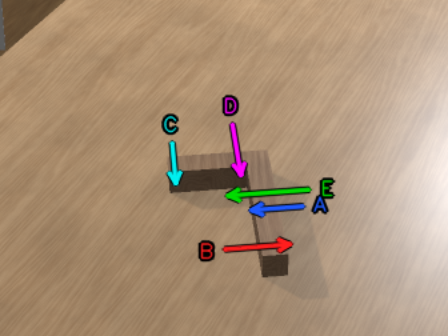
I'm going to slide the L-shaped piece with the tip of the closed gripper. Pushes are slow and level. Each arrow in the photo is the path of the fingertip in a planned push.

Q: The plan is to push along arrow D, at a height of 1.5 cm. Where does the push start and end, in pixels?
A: From [232, 124] to [240, 174]

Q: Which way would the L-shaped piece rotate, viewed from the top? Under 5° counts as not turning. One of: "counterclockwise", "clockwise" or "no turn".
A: no turn
